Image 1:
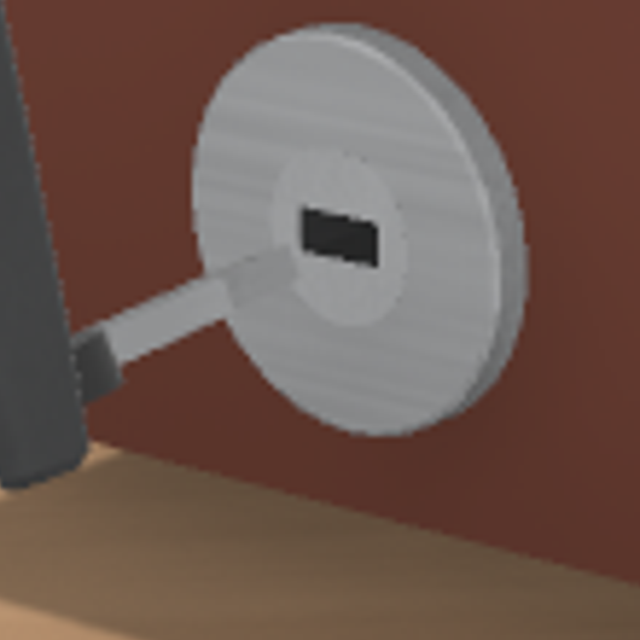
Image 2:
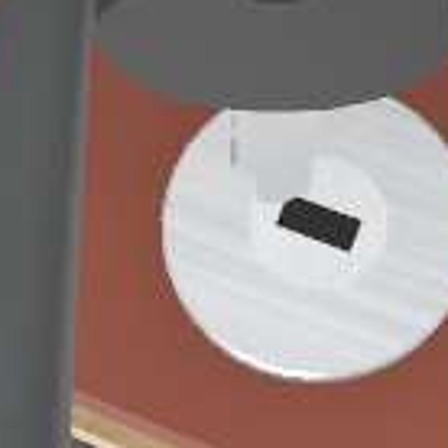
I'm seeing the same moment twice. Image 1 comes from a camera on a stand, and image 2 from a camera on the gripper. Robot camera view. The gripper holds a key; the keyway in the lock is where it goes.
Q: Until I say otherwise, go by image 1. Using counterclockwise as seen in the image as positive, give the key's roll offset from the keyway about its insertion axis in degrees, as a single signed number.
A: 22

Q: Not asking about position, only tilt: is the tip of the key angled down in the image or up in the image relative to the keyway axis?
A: up

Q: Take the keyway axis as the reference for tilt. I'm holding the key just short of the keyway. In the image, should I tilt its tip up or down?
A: Down

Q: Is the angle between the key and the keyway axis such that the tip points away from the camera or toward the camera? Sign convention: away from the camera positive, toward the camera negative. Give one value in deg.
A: -1

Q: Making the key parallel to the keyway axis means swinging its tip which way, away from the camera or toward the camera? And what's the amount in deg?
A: 1° away

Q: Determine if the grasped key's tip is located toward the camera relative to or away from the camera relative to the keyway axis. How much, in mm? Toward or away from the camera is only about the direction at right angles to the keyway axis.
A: 4 mm toward
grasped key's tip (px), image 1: (285, 263)
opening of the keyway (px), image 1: (339, 237)
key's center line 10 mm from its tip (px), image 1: (177, 313)
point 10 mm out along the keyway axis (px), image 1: (233, 275)
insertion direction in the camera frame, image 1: [0.65, -0.24, 0.73]
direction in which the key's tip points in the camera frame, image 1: [0.64, -0.30, 0.71]
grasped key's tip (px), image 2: (270, 189)
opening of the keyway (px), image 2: (318, 222)
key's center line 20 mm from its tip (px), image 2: (273, 86)
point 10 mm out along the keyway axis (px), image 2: (322, 190)
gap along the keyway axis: 9 mm
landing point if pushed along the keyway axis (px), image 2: (270, 219)
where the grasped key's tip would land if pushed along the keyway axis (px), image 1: (383, 228)
